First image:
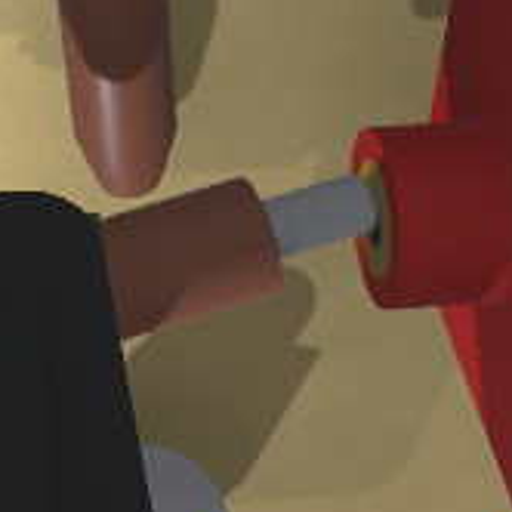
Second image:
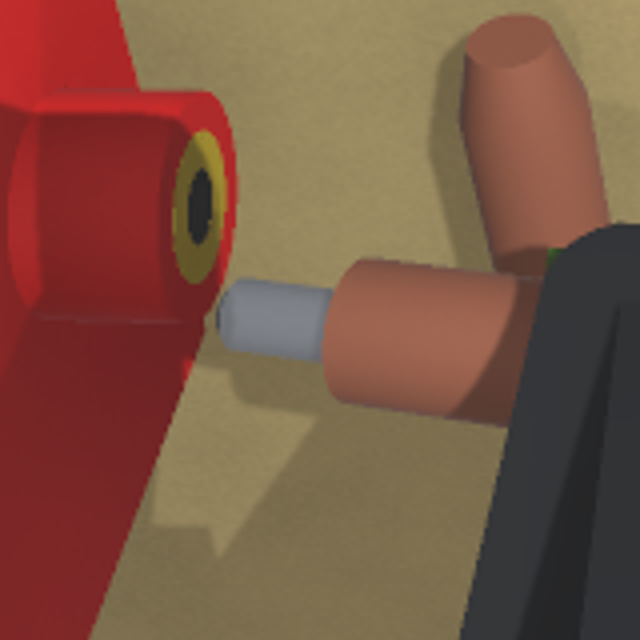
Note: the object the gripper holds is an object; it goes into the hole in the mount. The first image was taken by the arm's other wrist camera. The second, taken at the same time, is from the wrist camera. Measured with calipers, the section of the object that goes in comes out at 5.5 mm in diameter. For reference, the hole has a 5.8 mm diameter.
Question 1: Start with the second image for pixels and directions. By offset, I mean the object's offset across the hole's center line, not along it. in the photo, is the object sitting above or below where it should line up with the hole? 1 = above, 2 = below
2
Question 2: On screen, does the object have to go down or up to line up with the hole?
Up
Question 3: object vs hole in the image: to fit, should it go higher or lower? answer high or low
high
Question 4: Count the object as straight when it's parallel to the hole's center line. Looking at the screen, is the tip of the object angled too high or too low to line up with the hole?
Too high
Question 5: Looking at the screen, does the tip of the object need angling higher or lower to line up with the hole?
Lower
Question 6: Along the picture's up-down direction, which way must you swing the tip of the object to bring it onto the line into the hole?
Downward
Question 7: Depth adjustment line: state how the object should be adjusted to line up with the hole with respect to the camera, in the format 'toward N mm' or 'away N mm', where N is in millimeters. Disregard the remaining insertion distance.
toward 2.0 mm
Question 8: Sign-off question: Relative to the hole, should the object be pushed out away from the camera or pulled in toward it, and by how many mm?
In toward the camera, 2.0 mm
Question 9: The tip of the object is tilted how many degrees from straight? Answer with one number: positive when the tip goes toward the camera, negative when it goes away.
-13°
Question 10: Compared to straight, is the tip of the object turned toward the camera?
No
